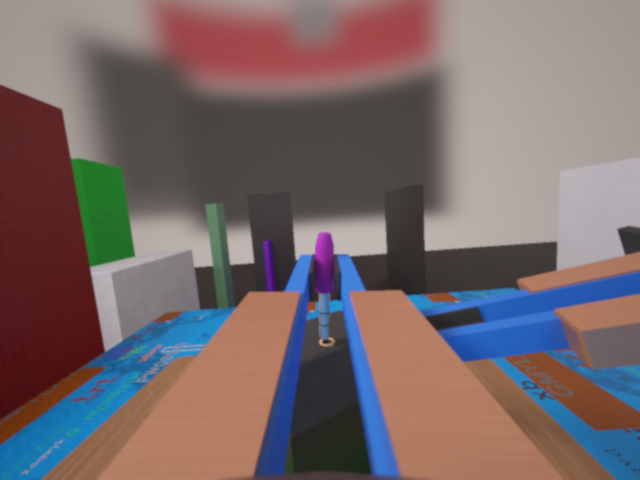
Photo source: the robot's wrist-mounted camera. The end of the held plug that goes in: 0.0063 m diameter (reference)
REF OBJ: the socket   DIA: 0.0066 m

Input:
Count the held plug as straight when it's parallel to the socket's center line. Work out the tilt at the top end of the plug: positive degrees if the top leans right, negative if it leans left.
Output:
+4°
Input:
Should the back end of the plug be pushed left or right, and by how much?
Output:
Left, 4°
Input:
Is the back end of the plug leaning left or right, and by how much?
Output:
Right, 4°
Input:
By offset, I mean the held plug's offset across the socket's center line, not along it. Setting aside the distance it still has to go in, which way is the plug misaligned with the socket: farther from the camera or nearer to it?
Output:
Nearer
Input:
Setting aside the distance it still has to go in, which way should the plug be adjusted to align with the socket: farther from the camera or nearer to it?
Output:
Farther
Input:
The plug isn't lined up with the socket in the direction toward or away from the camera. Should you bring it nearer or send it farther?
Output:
Farther
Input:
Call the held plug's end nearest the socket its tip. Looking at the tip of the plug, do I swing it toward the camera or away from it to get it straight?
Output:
Toward
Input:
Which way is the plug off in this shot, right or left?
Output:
It's off to the left.
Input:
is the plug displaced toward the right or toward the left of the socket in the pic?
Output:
toward the left
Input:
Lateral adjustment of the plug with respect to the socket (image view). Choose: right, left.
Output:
Right
